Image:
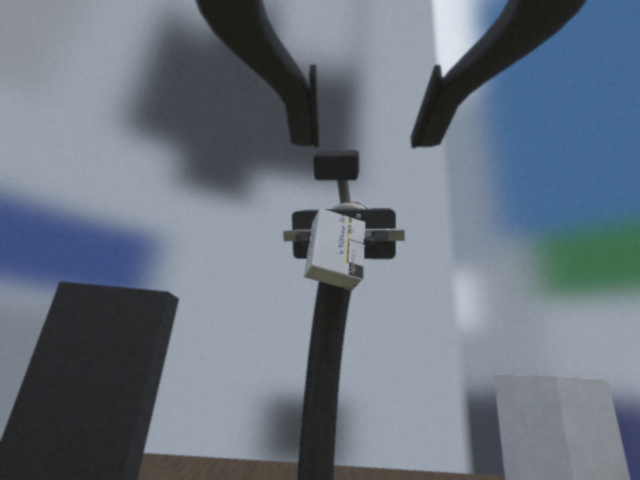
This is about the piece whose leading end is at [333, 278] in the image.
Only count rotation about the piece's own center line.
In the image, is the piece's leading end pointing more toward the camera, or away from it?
toward
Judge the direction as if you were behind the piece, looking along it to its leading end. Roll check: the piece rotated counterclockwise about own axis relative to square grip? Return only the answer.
yes
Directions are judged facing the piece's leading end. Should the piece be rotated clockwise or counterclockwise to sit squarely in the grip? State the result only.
counterclockwise
